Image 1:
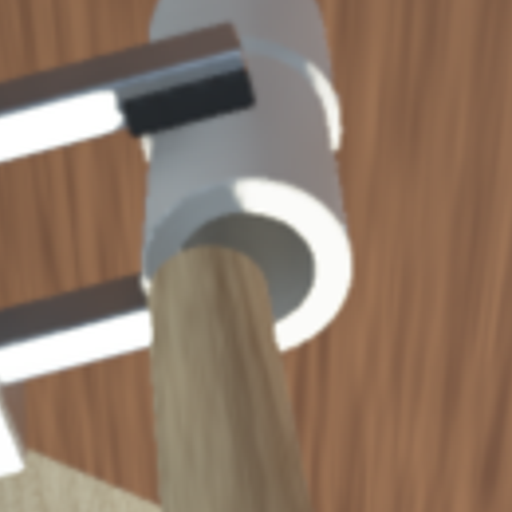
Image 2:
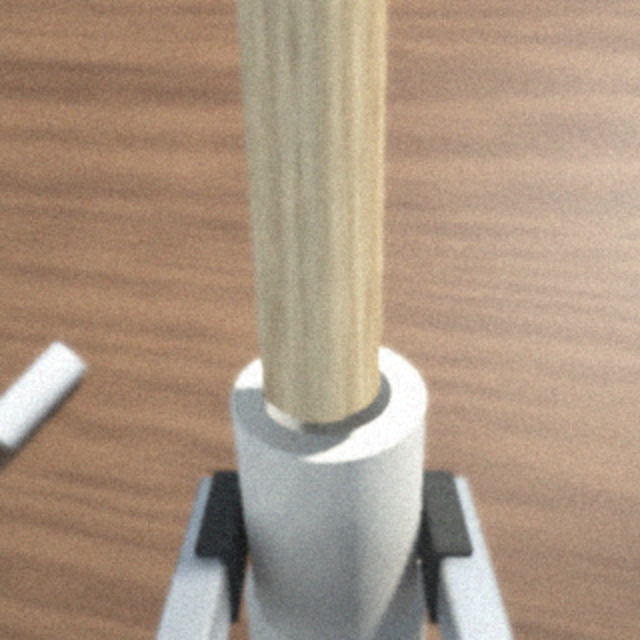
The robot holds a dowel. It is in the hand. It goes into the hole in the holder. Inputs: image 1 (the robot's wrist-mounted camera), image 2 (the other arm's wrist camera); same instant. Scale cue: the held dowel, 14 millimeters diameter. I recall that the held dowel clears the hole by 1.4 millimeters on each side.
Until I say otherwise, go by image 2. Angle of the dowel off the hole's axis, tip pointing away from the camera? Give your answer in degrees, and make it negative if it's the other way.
-4
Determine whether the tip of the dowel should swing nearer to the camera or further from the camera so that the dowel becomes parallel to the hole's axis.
further
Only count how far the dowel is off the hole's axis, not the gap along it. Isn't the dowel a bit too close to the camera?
Yes
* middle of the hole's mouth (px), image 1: (246, 272)
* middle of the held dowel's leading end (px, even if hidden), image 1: (206, 287)
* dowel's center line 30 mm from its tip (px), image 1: (229, 456)
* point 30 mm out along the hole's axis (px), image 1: (252, 436)
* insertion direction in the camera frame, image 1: [-0.02, -0.57, 0.82]
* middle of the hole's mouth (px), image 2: (327, 390)
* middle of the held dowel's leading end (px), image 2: (321, 397)
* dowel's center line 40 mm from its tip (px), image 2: (312, 48)
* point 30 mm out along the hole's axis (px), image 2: (317, 166)
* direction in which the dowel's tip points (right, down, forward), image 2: [0.02, 0.91, 0.41]
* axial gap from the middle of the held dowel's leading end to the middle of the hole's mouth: 3 mm
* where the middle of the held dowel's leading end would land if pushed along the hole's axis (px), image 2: (321, 414)
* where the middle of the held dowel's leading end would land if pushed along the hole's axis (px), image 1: (206, 275)
